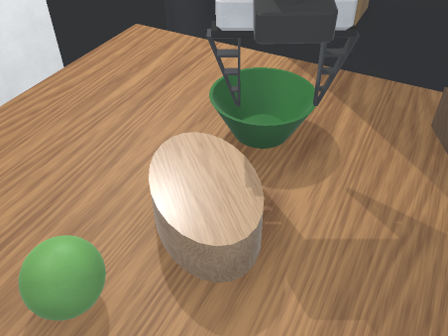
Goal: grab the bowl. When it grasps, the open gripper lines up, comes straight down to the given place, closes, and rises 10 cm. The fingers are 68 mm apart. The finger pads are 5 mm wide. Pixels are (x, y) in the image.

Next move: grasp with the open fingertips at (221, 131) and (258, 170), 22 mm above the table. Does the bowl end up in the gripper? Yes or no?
No
